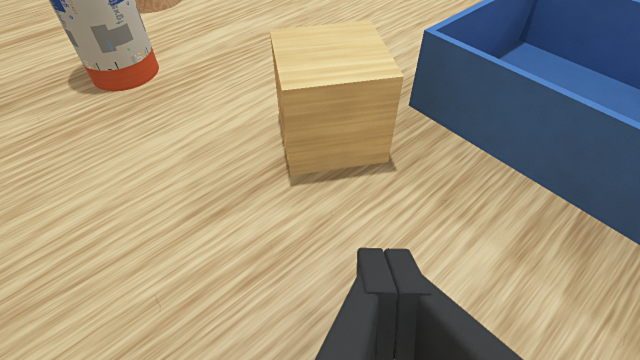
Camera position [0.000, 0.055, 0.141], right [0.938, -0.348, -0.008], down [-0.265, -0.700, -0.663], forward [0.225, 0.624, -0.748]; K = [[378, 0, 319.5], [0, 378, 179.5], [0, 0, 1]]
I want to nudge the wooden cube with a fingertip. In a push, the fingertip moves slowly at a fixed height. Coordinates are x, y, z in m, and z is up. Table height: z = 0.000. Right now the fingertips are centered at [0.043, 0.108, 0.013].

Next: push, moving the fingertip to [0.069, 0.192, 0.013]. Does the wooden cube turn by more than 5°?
Yes

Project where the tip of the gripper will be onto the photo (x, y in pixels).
[355, 122]

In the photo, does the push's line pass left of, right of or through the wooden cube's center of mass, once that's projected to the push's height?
Right of it
